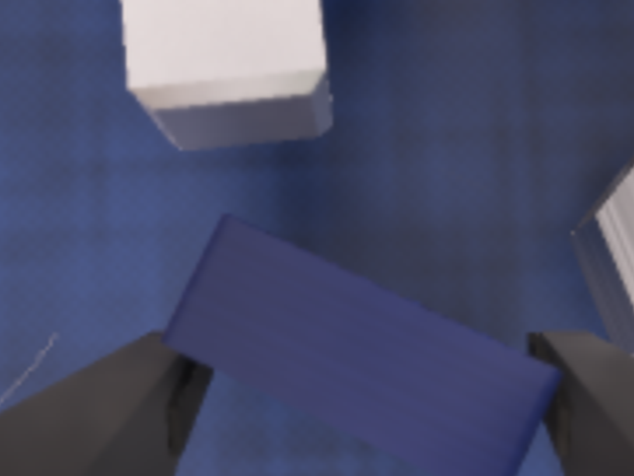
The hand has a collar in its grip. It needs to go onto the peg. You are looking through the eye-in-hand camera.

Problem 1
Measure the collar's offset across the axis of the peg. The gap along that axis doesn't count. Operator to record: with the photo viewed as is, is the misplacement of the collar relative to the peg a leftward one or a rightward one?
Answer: Rightward
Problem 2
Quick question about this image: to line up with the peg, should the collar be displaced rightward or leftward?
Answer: It should be displaced leftward.
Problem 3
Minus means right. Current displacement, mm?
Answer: -16.2 mm
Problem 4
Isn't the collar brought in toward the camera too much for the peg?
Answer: No
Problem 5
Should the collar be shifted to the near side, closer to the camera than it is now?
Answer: Yes
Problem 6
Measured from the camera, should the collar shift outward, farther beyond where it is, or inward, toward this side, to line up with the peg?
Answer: Inward
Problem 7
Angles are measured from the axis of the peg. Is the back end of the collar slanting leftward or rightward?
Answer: It slants leftward.
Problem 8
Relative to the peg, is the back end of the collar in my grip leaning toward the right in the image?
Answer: No
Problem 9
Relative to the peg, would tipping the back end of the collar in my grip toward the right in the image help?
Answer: Yes
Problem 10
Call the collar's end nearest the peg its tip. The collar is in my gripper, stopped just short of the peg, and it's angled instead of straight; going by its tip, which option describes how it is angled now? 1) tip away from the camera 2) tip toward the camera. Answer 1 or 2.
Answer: 2
